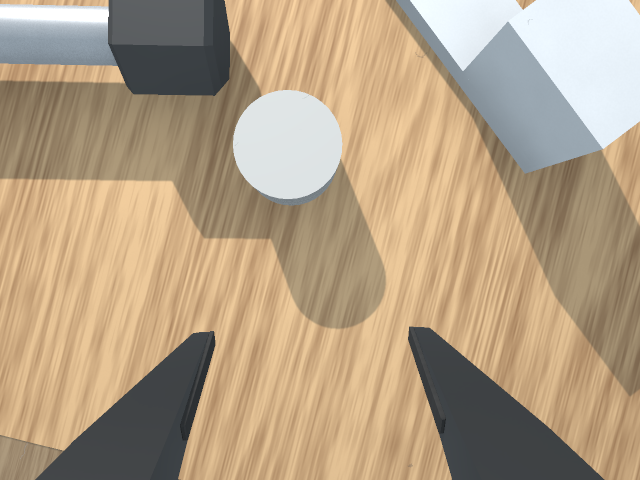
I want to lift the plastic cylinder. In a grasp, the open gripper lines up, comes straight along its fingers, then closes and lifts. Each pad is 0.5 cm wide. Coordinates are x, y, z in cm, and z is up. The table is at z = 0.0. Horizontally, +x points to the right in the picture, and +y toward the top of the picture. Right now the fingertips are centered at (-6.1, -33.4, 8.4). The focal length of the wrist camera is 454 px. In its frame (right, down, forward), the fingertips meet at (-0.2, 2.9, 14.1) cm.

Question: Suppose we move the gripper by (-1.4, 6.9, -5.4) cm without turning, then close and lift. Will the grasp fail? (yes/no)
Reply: no

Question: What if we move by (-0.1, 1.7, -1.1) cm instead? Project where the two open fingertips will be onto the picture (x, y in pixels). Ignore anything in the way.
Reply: (219, 278) and (398, 274)

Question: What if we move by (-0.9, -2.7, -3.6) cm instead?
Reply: (210, 387) and (364, 383)
